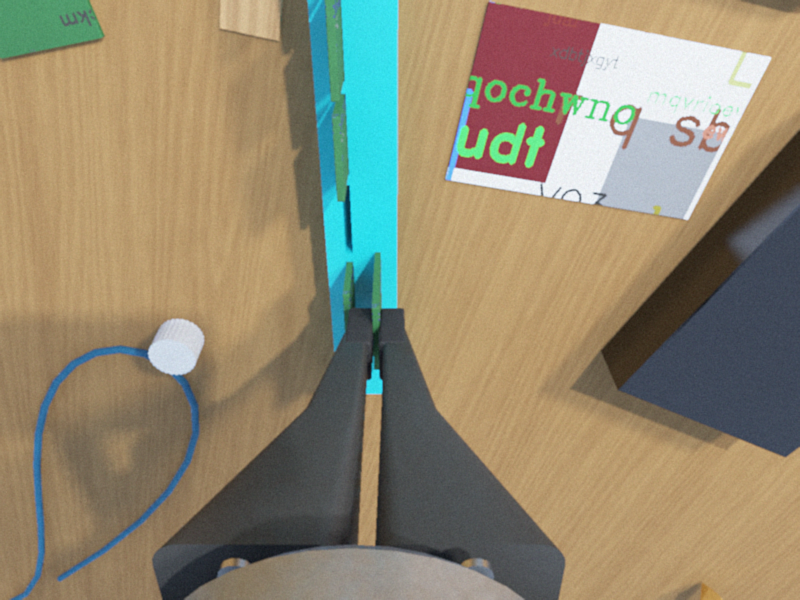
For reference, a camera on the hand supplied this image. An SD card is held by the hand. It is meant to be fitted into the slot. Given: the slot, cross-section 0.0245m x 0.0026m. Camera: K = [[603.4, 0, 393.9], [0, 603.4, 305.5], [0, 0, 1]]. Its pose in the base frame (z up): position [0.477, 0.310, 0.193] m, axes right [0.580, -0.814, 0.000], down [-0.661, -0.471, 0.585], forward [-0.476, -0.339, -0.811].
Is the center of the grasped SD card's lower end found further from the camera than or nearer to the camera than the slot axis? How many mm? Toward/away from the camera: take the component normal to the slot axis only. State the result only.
Further, 22 mm

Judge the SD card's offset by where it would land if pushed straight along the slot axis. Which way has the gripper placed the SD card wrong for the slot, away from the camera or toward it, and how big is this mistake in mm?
Away from the camera, 22 mm.

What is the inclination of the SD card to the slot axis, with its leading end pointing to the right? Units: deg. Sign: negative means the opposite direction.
0

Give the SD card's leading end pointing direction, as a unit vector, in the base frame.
[0.00, 0.00, -1.00]

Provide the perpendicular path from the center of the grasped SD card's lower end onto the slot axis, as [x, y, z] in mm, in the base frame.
[13.6, 21.5, 0.0]

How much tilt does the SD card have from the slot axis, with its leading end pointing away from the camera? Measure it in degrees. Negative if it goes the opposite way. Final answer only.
0

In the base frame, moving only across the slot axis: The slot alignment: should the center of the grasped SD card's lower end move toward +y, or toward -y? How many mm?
+y, 21 mm

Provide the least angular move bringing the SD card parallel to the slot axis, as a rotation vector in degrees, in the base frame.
[0, 0, 0]
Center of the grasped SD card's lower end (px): (378, 281)
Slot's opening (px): (347, 220)
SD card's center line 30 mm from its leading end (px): (376, 336)
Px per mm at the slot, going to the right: 3.1
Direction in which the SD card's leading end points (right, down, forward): [0.00, -0.58, 0.81]
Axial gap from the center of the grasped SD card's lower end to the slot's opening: 0 mm
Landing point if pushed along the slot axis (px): (378, 281)
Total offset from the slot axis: 25 mm
